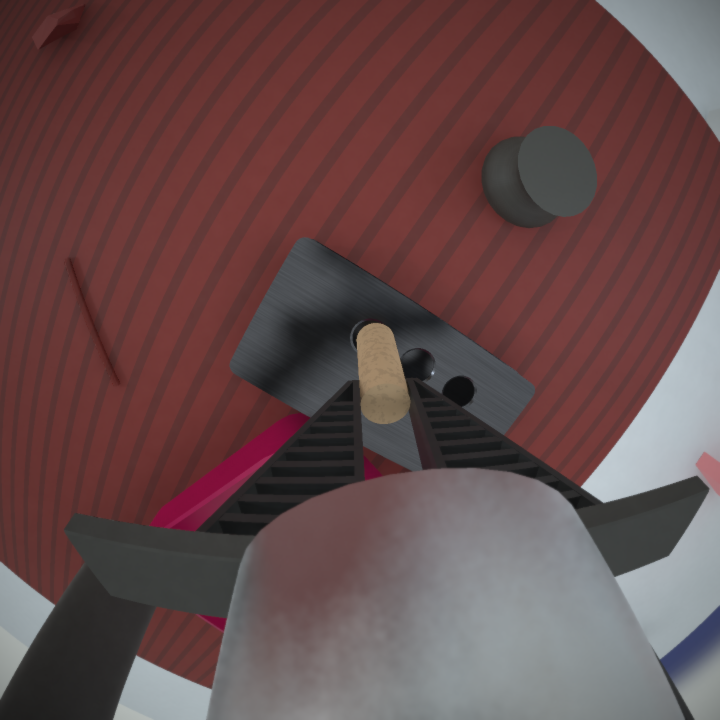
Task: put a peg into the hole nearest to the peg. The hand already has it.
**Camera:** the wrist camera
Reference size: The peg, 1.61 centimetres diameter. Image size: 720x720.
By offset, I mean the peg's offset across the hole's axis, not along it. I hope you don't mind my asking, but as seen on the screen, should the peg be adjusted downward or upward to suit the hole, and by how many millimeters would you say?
Downward, 1.6 mm
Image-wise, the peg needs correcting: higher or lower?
Lower
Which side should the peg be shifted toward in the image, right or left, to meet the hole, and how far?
Left, 1.7 mm
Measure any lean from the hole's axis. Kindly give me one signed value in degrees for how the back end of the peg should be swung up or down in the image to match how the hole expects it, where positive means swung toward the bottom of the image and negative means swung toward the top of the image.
-13°
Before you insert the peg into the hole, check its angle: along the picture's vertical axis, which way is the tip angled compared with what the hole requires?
Up
